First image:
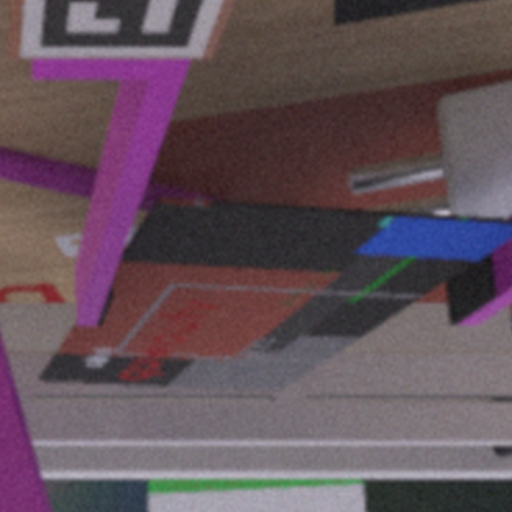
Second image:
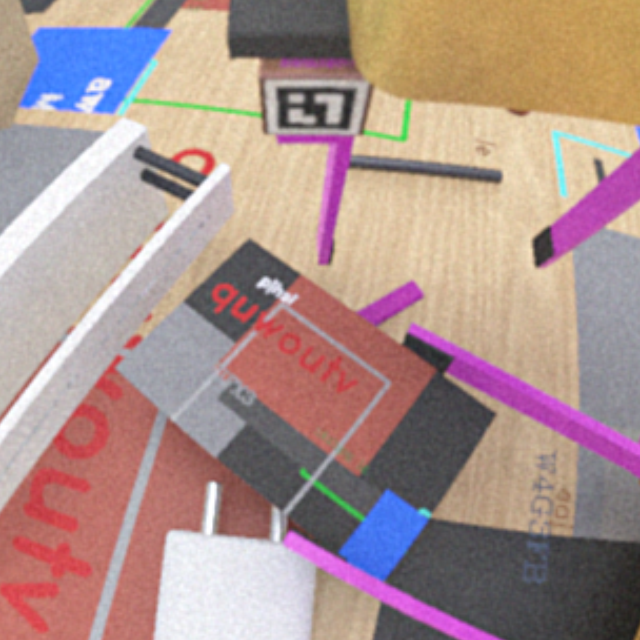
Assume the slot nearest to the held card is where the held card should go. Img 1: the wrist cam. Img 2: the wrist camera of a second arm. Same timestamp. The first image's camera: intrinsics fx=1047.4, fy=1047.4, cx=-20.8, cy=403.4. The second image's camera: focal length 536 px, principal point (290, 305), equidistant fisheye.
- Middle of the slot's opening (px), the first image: (153, 398)
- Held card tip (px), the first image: (161, 384)
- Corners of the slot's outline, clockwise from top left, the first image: (35, 394), (270, 394), (270, 401), (35, 401)
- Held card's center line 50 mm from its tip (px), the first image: (249, 303)
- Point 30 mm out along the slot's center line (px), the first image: (177, 361)
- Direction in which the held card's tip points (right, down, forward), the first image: [-0.13, 0.26, 0.96]
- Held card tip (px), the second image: (184, 299)
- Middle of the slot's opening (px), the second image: (153, 280)
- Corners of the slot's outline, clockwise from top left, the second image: (207, 216), (208, 219), (95, 353), (93, 351)
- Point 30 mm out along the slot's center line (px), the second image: (240, 331)
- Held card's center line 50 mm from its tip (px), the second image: (329, 412)
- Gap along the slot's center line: 11.2 mm
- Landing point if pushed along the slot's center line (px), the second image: (153, 281)
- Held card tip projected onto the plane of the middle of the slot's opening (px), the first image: (153, 396)

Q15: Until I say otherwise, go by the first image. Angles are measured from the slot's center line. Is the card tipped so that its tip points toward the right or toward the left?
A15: Its tip points toward the left.

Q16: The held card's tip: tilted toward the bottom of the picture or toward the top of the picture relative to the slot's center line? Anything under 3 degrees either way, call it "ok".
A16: ok

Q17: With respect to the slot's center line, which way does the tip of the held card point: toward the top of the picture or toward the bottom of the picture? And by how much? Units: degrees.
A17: Down, 2 degrees
